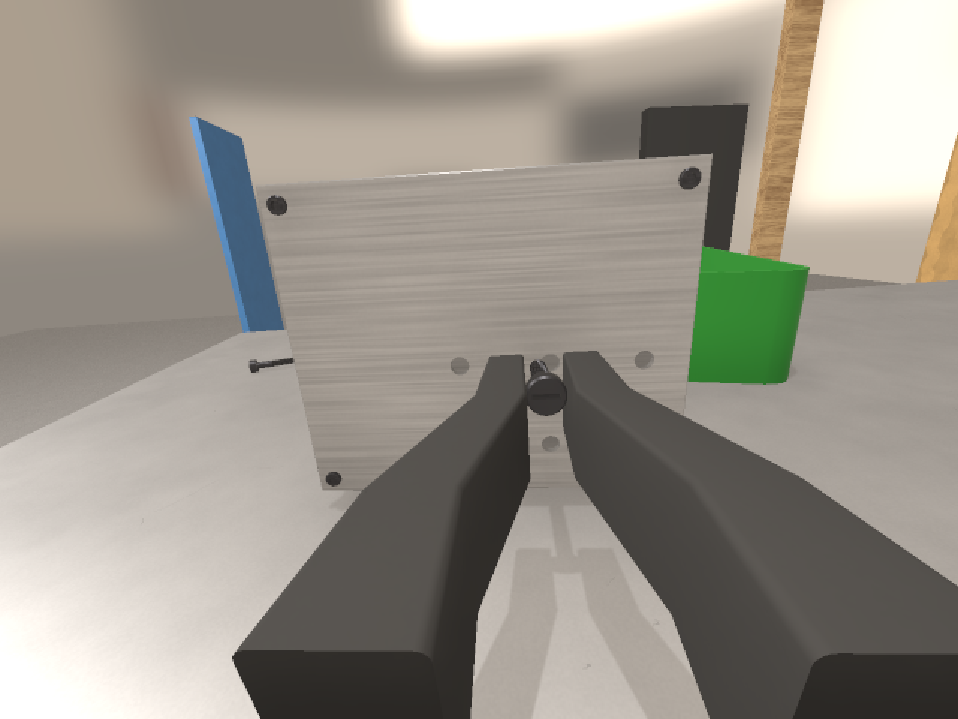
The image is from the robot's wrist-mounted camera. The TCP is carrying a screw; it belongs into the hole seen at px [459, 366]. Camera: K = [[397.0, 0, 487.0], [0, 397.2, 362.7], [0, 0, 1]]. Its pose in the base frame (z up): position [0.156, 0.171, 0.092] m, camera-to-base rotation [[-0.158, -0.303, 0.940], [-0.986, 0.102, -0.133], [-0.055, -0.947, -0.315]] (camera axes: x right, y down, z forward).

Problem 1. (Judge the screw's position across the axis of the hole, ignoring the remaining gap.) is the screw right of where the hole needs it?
yes
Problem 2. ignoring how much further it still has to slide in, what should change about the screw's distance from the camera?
make it farther
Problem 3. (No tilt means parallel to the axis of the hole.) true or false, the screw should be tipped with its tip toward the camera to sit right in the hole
true
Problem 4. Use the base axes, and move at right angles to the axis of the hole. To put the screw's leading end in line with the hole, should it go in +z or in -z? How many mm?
+z, 1 mm
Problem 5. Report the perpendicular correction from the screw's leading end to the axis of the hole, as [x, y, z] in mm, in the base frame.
[5.1, 23.3, 0.7]
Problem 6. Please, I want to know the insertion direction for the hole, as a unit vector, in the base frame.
[0.98, -0.21, 0.00]
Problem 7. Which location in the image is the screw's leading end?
(537, 367)
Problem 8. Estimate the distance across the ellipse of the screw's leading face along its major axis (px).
16 px
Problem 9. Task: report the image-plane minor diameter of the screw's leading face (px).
16 px
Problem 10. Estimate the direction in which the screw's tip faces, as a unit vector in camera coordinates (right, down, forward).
[0.06, -0.21, 0.98]
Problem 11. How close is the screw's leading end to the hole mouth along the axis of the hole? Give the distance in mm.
2 mm
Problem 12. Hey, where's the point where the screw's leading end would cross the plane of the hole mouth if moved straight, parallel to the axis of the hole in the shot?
(537, 365)
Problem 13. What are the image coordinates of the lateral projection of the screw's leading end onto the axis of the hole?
(458, 367)
